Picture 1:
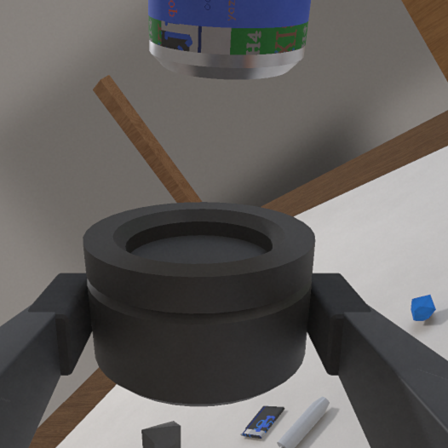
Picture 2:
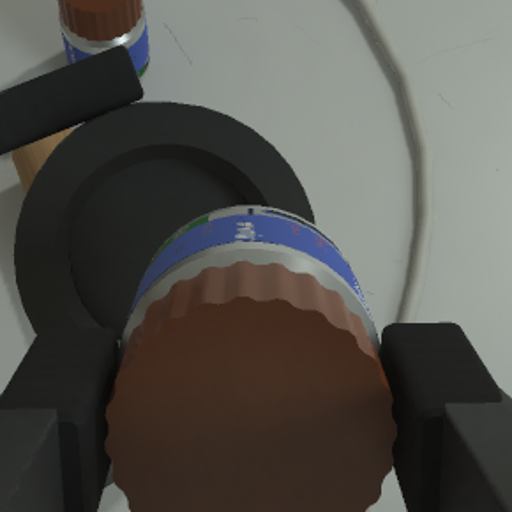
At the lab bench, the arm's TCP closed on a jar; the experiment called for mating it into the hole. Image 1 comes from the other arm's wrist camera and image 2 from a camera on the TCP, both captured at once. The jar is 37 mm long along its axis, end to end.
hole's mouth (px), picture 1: [198, 232]
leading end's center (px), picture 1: [225, 65]
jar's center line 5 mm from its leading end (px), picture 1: [227, 31]
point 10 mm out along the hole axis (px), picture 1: [198, 175]
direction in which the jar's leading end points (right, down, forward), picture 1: [-0.03, 0.82, 0.57]
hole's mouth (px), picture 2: [169, 260]
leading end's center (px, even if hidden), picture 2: [249, 313]
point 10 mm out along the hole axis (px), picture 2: [174, 271]
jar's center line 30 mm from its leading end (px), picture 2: [250, 408]
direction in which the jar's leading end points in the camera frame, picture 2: [0.00, -0.35, 0.94]
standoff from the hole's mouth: 26.6 mm
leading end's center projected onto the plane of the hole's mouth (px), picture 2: [222, 276]
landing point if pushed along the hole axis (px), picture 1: [223, 222]

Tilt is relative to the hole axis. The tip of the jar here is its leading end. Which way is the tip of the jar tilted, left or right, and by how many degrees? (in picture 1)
Left, 2 degrees

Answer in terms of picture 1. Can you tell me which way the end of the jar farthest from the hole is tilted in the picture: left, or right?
Right

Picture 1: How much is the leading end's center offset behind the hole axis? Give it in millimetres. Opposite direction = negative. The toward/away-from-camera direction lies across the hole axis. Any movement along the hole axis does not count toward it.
5.9

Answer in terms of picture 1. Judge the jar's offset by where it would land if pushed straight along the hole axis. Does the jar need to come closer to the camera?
Yes.

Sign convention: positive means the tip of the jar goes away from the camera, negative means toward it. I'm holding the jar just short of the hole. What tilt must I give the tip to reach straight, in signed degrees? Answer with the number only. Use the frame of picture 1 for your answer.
-9

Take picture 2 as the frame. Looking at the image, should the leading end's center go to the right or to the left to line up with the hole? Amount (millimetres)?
left, 7.0 mm

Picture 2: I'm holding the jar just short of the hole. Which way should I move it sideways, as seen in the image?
Left.

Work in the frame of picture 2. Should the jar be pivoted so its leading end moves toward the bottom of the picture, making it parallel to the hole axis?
yes

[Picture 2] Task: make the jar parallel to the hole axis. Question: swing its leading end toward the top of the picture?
no
